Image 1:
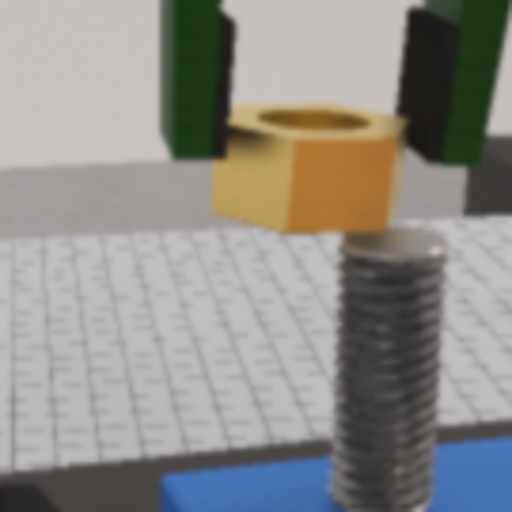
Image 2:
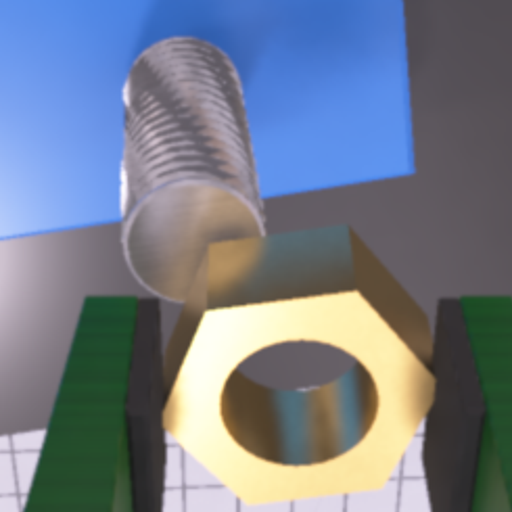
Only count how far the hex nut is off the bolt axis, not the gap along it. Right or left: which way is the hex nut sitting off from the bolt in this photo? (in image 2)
right
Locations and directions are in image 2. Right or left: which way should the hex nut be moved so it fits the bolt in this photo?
left
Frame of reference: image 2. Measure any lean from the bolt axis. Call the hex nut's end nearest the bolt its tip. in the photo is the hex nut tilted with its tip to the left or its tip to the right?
right
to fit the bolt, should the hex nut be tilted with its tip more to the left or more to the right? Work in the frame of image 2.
left
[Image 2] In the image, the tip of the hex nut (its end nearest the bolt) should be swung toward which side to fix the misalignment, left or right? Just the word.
left
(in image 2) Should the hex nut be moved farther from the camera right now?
No
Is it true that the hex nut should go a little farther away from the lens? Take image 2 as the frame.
No
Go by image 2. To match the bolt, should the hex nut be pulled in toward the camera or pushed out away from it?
Pulled in
